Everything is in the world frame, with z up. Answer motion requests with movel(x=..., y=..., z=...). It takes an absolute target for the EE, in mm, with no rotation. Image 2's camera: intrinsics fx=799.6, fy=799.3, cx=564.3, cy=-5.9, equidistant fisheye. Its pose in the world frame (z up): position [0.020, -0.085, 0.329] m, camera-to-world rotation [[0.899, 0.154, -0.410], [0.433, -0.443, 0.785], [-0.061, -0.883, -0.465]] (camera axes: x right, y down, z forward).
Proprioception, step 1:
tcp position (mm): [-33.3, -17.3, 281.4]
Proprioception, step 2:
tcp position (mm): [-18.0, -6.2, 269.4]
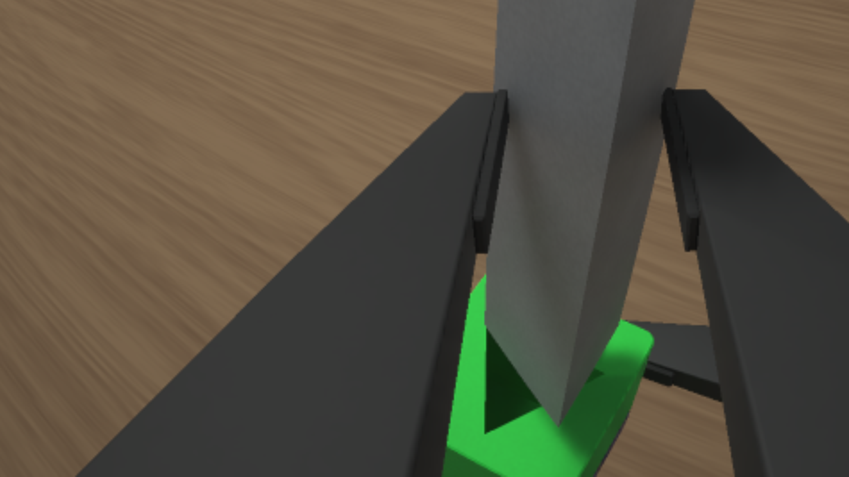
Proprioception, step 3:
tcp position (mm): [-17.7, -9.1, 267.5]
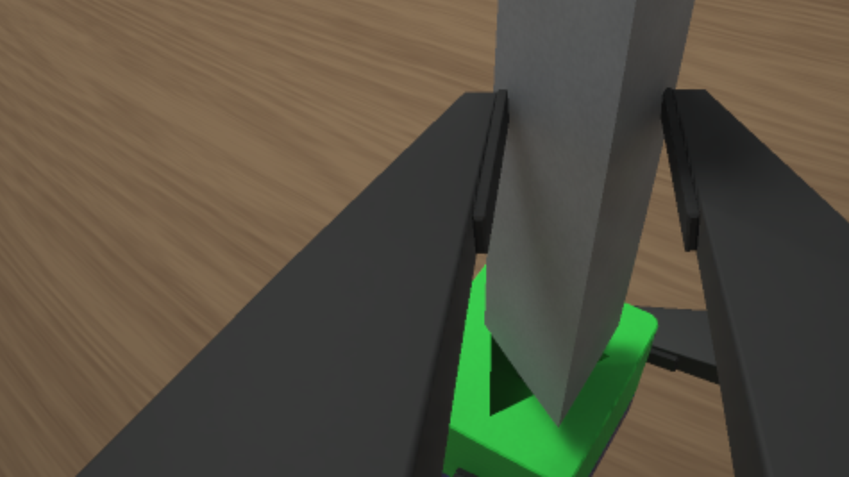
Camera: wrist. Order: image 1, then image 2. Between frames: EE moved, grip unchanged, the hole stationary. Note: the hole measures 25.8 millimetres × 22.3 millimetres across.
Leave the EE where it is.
movel(x=-17.7, y=-9.1, z=267.5)
